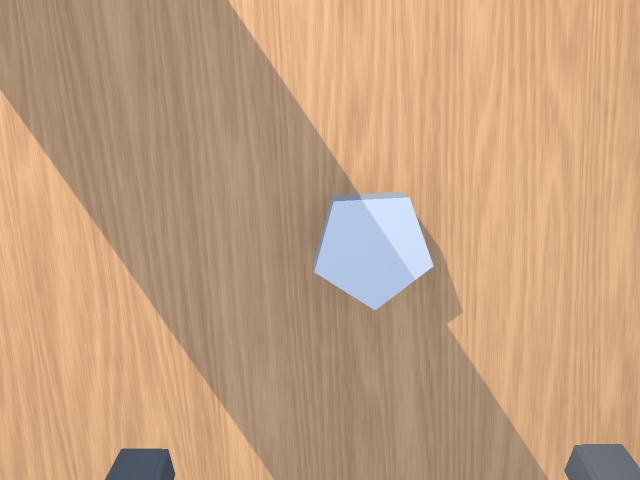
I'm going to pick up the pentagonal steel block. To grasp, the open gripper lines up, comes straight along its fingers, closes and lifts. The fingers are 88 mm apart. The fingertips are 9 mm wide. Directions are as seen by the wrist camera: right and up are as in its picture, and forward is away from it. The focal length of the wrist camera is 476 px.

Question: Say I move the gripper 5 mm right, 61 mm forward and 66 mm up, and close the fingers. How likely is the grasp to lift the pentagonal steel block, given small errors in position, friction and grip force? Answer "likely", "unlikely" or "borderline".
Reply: likely
